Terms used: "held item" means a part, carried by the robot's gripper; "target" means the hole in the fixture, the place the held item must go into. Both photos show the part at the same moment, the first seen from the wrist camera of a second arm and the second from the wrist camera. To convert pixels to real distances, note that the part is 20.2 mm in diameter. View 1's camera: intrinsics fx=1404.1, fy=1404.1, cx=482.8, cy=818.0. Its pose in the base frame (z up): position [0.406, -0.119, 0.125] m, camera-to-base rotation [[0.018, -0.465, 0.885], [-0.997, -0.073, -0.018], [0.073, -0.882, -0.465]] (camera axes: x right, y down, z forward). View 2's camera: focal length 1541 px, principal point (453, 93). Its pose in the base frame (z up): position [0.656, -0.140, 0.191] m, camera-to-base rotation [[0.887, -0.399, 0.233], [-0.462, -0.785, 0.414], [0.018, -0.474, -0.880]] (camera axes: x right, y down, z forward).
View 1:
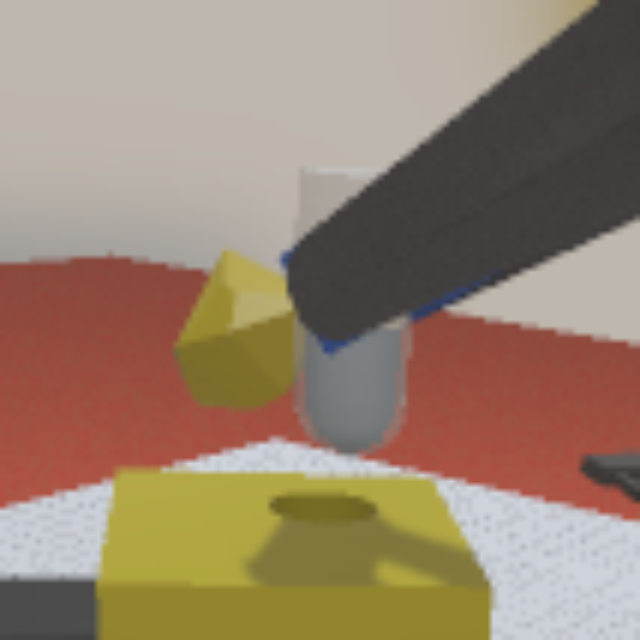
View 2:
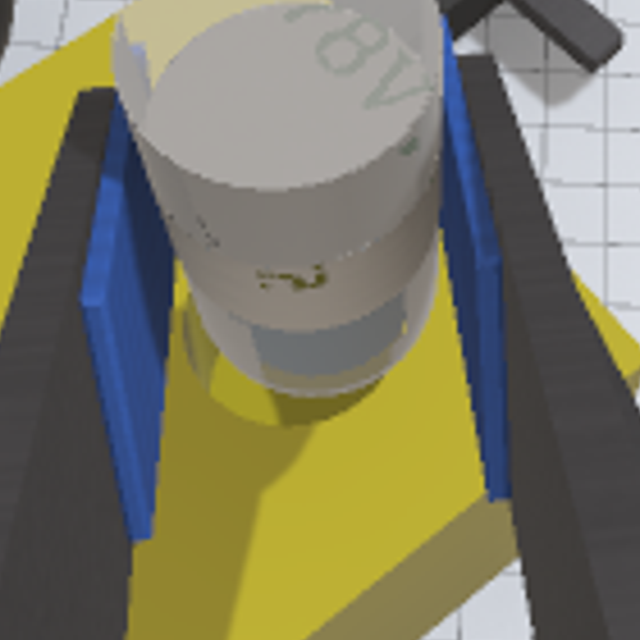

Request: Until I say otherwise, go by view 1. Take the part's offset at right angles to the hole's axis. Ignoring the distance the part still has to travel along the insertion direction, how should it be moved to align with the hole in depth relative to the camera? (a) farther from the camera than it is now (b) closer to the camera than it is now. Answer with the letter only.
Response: b
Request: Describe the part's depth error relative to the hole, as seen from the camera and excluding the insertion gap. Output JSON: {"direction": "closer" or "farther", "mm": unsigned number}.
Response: {"direction": "farther", "mm": 1}
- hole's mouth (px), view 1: (323, 507)
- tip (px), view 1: (349, 453)
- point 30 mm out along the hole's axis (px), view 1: (326, 342)
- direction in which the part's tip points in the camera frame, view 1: [-0.07, 0.88, 0.47]
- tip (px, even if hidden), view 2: (322, 314)
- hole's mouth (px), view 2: (293, 318)
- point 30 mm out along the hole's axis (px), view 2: (265, 185)
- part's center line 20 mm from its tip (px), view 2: (308, 223)
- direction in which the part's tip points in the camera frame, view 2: [-0.02, 0.47, 0.88]
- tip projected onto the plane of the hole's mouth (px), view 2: (328, 351)
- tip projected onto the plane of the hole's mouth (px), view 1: (348, 506)
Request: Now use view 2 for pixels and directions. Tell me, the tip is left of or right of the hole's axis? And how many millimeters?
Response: 3 mm right
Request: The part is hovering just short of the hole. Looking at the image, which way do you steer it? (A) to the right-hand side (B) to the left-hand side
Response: B
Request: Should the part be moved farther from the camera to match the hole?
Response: Yes
